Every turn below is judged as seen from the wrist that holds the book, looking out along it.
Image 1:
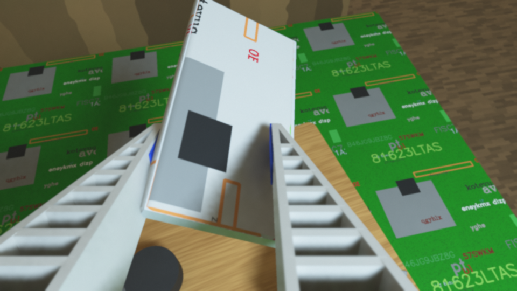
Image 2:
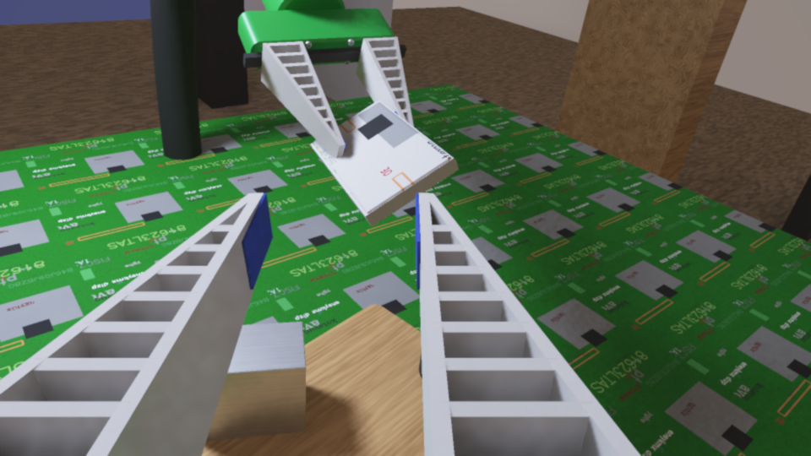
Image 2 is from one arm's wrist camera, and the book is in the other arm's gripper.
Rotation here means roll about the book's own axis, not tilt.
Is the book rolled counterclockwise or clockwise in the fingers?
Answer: clockwise
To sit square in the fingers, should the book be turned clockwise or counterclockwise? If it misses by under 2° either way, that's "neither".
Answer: counterclockwise
